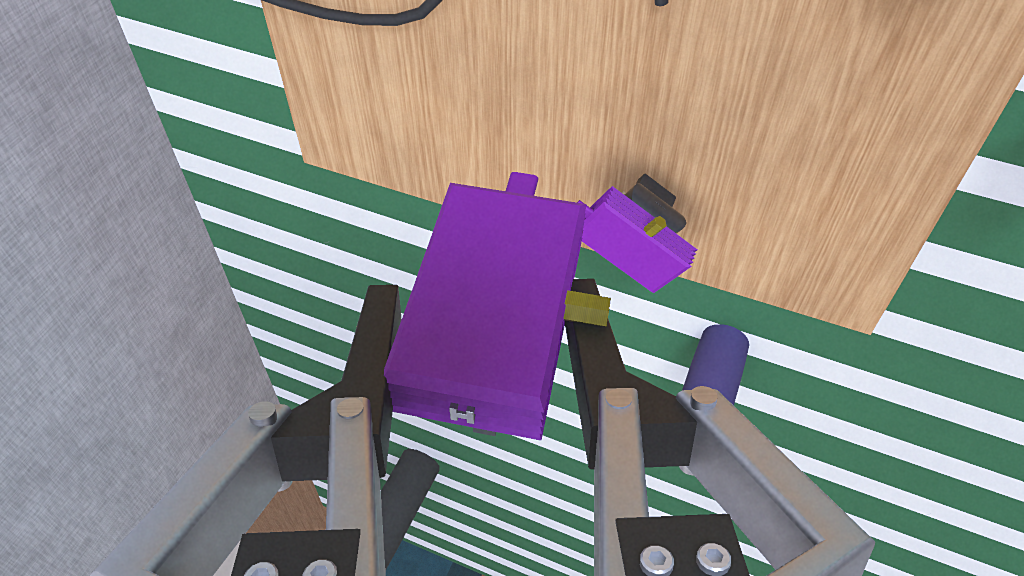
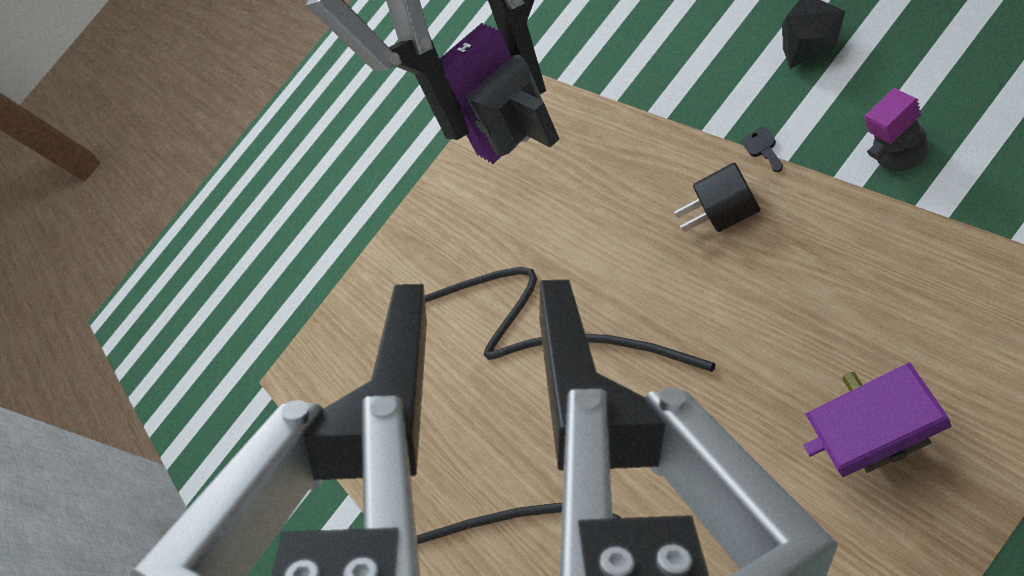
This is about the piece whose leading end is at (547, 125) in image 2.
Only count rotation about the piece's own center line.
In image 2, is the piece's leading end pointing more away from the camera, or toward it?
Toward

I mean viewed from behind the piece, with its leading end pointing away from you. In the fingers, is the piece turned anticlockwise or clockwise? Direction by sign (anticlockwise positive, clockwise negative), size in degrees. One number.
-14

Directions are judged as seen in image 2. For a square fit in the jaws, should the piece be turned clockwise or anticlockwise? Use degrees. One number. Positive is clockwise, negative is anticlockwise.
+14
